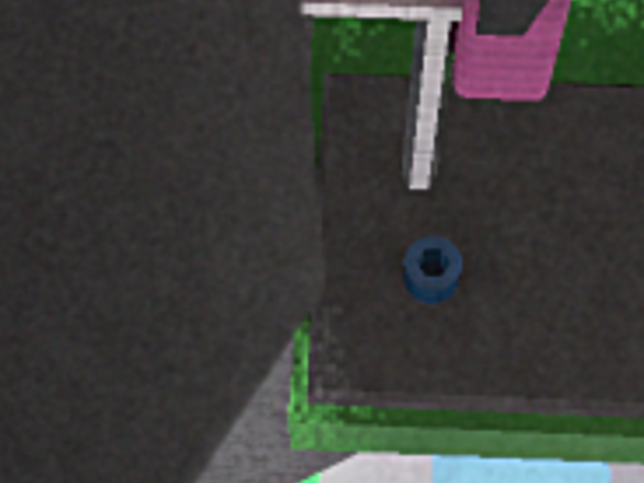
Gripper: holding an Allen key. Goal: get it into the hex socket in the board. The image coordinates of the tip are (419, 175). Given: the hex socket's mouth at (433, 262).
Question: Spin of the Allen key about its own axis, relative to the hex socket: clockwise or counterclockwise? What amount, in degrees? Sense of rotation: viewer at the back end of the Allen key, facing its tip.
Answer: Hard to tell from this view: somewhere between 13° clockwise and 19° counterclockwise. A closer look or another angle would help.

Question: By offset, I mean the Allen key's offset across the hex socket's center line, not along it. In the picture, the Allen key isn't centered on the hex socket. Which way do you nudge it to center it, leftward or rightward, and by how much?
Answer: Rightward, 3 mm

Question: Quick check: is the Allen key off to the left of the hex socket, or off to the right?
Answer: It's off to the left.

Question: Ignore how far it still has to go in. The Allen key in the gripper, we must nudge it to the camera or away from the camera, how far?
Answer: Away from the camera, 8 mm.

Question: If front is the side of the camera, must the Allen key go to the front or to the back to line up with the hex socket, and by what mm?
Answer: To the back, 8 mm.
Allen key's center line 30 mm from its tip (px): (435, 40)
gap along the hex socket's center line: 44 mm
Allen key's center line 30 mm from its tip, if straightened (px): (434, 40)
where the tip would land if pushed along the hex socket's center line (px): (403, 310)
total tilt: 0°
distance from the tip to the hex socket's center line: 9 mm
